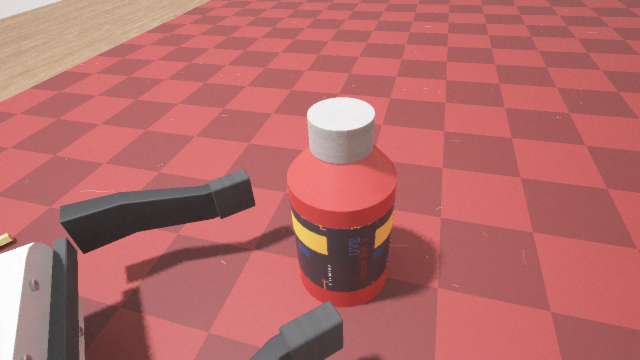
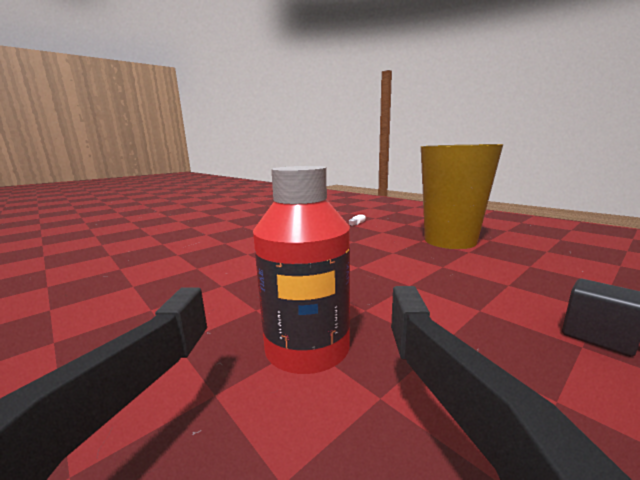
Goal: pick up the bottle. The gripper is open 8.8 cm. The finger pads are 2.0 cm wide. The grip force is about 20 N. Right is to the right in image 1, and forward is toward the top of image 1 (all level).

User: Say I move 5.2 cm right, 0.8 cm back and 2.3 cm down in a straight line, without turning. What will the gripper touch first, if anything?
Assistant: The bottle
